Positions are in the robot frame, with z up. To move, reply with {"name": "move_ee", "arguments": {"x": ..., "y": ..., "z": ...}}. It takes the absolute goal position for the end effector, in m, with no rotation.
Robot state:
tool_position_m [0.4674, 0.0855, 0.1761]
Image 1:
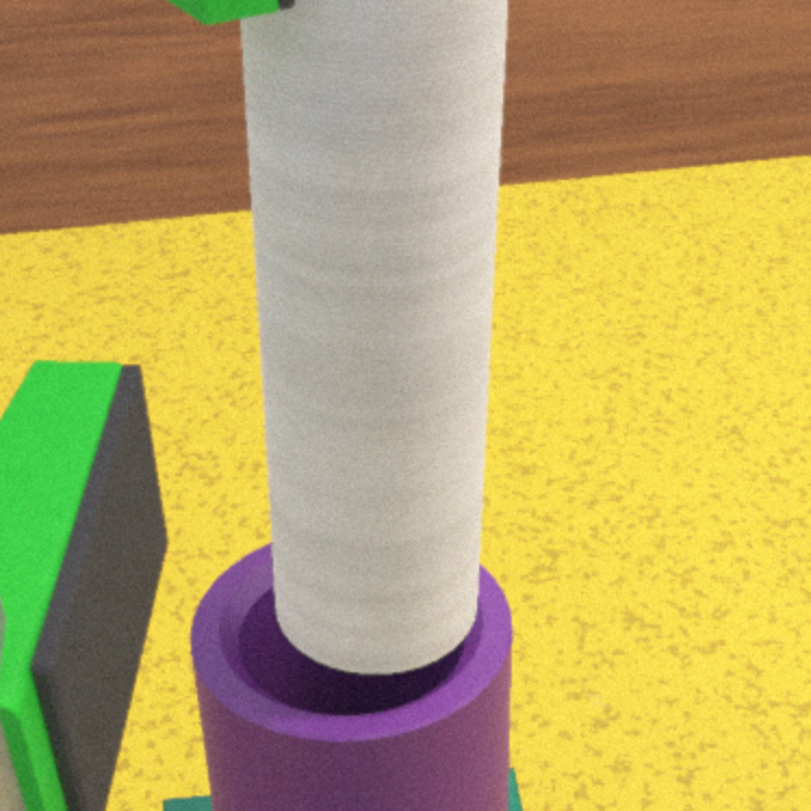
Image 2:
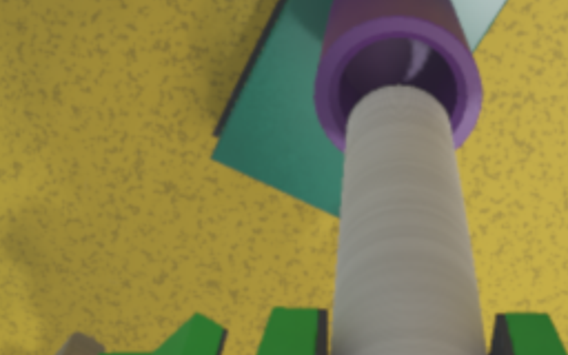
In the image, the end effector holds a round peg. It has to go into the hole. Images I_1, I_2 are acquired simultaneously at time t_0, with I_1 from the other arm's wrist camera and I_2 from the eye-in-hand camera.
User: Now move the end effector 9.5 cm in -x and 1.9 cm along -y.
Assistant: {"name": "move_ee", "arguments": {"x": 0.3724, "y": 0.0665, "z": 0.1761}}
